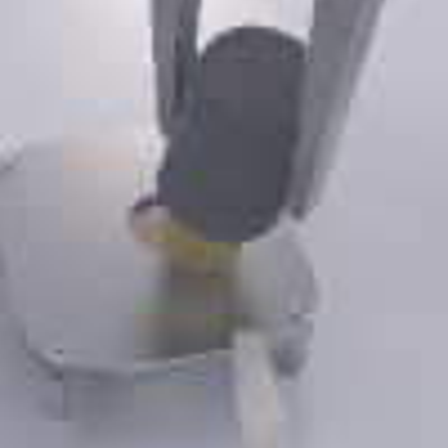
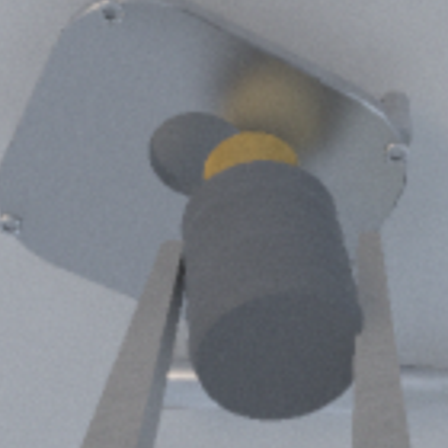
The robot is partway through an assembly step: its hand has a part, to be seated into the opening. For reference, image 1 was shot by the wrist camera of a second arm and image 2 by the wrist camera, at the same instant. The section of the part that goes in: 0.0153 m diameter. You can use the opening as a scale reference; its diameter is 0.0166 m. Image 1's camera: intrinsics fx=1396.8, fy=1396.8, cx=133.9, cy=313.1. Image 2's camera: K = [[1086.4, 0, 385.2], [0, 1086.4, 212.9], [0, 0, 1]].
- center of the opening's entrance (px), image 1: (170, 222)
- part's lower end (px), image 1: (200, 242)
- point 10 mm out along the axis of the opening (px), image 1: (175, 184)
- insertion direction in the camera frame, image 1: [-0.06, 0.65, 0.76]
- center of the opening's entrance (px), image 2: (199, 156)
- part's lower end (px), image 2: (251, 171)
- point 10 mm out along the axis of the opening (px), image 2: (191, 191)
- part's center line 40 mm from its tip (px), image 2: (277, 332)
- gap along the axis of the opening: 2.2 mm
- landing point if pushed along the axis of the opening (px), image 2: (253, 163)
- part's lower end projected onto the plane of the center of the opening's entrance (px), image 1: (199, 250)

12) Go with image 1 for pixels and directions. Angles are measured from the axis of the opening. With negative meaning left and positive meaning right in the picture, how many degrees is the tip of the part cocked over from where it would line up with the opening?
-9°

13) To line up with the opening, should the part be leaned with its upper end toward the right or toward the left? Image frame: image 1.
Its upper end should be leaned toward the left.

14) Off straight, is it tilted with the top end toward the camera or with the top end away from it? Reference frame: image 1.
Top toward

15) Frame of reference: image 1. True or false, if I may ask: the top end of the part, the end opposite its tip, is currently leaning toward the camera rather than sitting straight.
True

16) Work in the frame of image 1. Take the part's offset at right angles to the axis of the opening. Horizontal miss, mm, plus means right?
5.9 mm

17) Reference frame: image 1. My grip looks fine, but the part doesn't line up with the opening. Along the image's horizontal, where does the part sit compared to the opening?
To the right of it.

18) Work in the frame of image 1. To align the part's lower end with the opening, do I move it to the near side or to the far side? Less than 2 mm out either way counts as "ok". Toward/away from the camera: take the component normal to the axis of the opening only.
far side

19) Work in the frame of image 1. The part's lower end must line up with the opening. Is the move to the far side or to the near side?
far side
